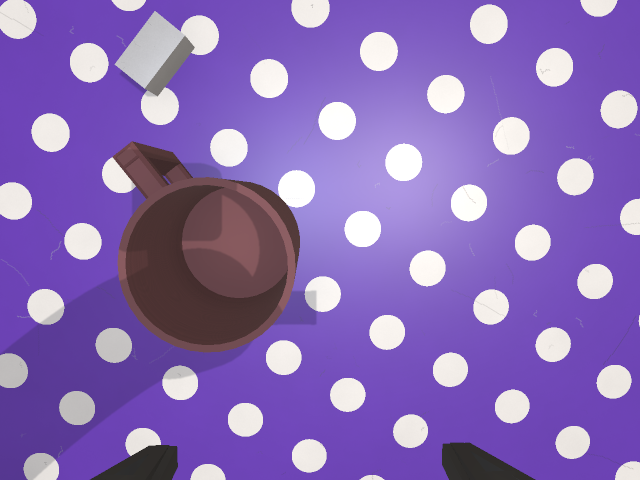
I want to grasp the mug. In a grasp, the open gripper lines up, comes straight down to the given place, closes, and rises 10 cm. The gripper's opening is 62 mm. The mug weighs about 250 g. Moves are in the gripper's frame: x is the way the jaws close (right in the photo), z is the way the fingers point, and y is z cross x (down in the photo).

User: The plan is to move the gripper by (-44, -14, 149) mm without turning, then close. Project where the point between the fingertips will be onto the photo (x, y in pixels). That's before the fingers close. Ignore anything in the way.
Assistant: (226, 281)

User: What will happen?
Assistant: A finger hits the mug on the way in.
